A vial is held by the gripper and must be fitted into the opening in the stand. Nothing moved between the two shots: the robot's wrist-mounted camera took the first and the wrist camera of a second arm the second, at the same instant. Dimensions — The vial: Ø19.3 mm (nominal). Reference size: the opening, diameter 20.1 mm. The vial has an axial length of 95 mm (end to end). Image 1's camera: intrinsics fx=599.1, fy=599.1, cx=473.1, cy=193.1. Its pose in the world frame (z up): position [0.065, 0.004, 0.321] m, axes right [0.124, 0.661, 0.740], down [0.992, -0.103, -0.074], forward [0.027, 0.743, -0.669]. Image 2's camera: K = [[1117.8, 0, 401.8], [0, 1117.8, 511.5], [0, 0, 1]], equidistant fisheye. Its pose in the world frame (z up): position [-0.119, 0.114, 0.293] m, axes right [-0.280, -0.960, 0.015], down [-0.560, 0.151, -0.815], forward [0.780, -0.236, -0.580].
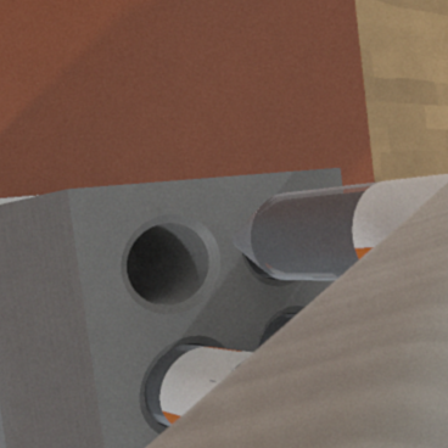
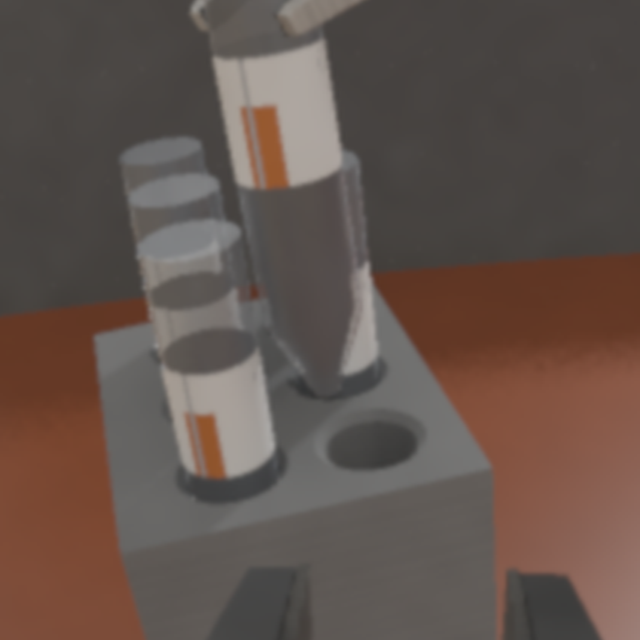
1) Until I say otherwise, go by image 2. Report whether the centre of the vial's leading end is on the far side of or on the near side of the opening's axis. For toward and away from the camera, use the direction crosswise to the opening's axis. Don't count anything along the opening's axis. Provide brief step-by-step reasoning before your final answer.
Image 2: tip at (327, 391), opening at (370, 438)
Image 1: tip at (241, 238), opening at (174, 263)
Let g be the gap along the axis, d the offset away from image 2's camera, and s the offset to the right in image 2
s ≈ -7.7 mm
In image 2 it looks 10.4 mm out along the axis: 0.84 g + 0.54 d + 0.01 s = 10.4
In image 1 it looks -5.5 mm across the axis (down is positive): 1.0 d - 0.02 s = -5.5
Solving: g = 16.1 mm, d = -5.7 mm
Final answer: near side

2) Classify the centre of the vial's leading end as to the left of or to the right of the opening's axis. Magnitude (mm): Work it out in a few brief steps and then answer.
Tip at (327, 391), opening at (370, 438)
Gap along the axis ≈ 16.2 mm
Pushed straight in, it lands at (335, 457)
Its miss has a component of 36.7 px left
Scale that way ≈ 4.74 px/mm
Offset = 36.7 / 4.74 = 7.7 mm
Final answer: 7.7 mm left

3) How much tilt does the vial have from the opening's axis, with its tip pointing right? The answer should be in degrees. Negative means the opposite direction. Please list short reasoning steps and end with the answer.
Tip at (327, 391)
50 mm back along its center line: (286, 155)
If it were straight, that would be at (298, 154)
The difference has a component of 11.7 px left
At about 5.56 px/mm, that's 11.7 / 5.56 = 2.1 mm
Its rear end leans asin(2.1 / 50) = 2° that way, so its tip points right
Final answer: +2
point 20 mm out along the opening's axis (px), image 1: (218, 262)
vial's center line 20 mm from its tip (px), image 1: (296, 235)
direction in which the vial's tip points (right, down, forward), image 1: [-0.82, 0.07, 0.57]
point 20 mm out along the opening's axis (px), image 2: (361, 356)
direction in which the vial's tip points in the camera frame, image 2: [0.11, 0.80, 0.59]
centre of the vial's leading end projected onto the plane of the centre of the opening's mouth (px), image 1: (205, 240)
